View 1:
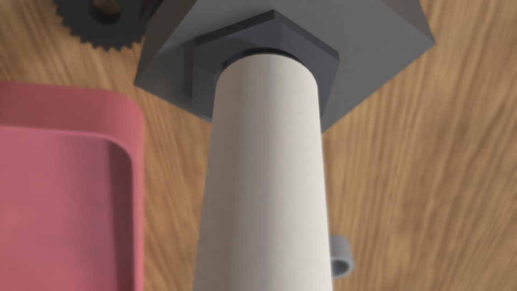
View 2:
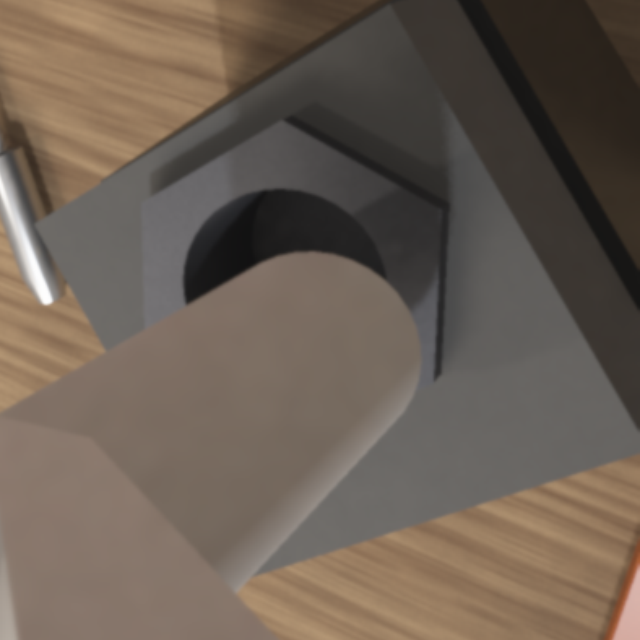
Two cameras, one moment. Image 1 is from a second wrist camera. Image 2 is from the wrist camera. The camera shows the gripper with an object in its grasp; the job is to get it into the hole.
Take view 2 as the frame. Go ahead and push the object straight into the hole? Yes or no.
No. Move the object 8.4 mm left and 3.1 mm up in the image. Then guide it straight in.

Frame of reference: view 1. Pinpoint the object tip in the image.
(266, 93)

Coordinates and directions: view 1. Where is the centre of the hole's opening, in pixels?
(262, 86)

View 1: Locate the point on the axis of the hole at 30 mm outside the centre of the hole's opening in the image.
(263, 173)

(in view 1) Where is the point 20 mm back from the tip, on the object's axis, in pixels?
(265, 158)

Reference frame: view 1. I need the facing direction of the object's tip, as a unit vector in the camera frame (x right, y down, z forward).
[0.03, -0.76, 0.64]

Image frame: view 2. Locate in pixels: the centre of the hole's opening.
(280, 288)

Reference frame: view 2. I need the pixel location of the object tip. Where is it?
(311, 352)

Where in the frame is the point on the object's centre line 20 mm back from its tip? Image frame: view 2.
(252, 398)

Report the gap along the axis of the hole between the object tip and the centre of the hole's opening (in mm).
12.6

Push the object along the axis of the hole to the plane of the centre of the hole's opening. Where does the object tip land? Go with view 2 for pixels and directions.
(342, 324)

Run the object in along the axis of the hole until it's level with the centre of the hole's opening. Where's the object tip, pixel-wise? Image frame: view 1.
(265, 60)
